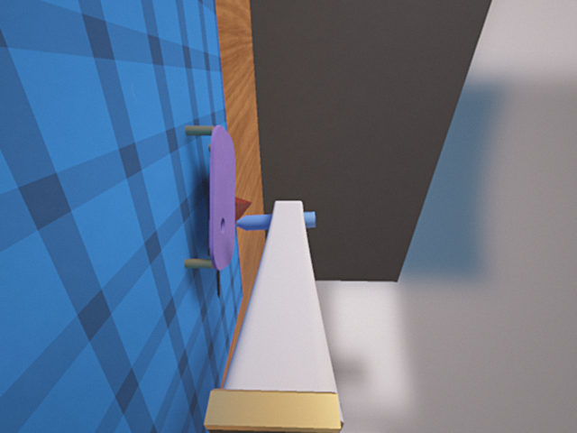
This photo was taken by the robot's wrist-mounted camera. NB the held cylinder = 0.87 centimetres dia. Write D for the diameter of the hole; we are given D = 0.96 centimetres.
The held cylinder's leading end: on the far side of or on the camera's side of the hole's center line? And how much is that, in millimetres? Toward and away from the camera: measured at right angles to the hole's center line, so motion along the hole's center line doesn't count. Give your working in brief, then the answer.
Tip at x=237, y=223, hole at x=222, y=225
Gap along the axis ≈ 7.8 mm
Pushed straight in, it lands at x=223, y=223
Its miss has a component of 0.7 px away from the camera
Scale that way ≈ 0.45 px/mm
Offset = 0.7 / 0.45 = 1.6 mm
Answer: far side, 1.6 mm
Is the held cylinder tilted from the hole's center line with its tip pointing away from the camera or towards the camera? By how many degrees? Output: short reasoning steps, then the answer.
If it were straight, the held cylinder would be seen about 78° from end-on
It's seen about 77° from end-on
Its tail end leans 78 - 77 = 1° towards the camera, so its tip points away from the camera
Answer: away, 1°
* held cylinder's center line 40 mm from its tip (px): x=306, y=220
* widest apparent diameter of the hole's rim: 17 px
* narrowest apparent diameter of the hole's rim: 4 px
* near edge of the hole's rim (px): x=220, y=225
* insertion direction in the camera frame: [-1.00, -0.01, 0.02]
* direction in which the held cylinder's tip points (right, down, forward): [-1.00, 0.05, 0.04]
